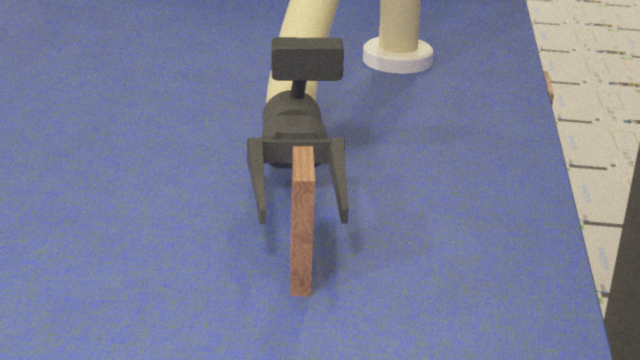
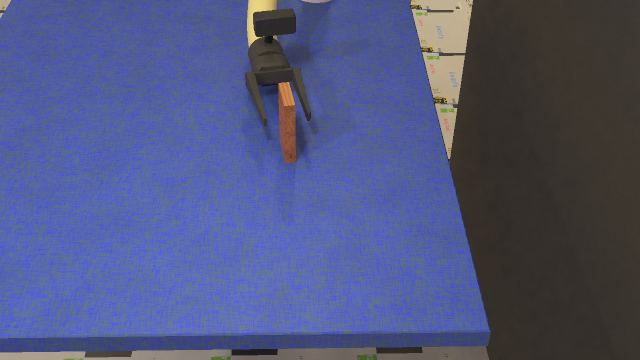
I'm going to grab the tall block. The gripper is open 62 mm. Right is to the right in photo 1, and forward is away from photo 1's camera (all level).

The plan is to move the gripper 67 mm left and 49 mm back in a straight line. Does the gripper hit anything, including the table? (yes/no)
yes
